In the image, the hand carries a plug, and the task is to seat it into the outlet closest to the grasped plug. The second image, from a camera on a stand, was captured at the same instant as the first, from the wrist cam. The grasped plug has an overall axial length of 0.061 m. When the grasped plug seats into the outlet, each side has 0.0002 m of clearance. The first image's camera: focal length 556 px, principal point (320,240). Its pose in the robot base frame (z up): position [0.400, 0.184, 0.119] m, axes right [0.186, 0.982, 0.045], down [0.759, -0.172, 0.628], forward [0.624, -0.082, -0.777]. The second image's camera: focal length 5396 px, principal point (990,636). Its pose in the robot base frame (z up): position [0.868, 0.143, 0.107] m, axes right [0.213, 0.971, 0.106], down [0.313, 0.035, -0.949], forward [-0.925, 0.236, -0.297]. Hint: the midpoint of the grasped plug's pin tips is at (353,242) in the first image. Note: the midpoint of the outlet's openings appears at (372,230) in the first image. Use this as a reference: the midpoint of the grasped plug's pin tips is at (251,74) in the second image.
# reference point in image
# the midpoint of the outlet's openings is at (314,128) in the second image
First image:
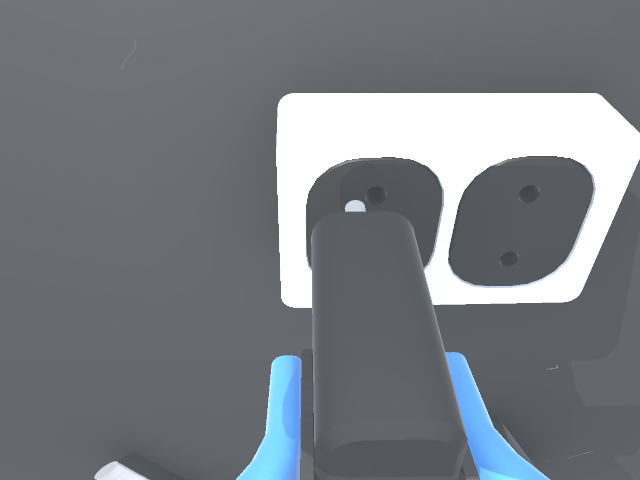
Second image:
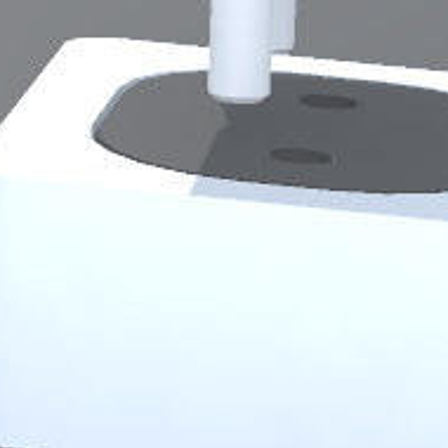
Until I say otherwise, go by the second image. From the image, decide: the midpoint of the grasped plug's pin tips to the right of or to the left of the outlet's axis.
Left
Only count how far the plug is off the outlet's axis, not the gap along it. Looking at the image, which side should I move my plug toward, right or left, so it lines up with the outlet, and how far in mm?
Right, 5 mm
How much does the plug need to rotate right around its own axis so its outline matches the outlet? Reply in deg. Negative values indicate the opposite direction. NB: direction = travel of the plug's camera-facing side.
-1
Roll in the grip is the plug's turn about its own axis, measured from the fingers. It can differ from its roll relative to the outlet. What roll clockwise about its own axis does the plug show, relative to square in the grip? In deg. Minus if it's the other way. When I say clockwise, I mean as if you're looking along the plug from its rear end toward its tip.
0
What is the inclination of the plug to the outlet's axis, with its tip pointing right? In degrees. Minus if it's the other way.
1
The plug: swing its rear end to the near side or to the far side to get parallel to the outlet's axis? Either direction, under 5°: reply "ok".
ok
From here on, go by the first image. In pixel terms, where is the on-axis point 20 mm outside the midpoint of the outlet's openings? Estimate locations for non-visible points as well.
(384,291)
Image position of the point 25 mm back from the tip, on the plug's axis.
(362,324)
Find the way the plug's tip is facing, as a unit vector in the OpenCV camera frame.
[-0.02, -0.61, 0.79]
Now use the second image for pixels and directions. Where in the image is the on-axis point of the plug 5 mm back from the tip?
(254,6)
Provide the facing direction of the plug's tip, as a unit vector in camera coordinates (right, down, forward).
[-0.08, 0.96, 0.28]
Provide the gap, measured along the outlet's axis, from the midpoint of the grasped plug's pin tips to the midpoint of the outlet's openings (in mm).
4
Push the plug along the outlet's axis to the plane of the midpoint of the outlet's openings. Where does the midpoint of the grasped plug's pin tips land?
(248,123)
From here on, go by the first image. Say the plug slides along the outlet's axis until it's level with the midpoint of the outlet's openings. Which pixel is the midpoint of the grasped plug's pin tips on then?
(351,232)
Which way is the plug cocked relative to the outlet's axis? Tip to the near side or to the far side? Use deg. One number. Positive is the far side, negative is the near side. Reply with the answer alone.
1
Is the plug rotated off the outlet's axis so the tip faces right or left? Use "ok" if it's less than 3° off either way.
ok
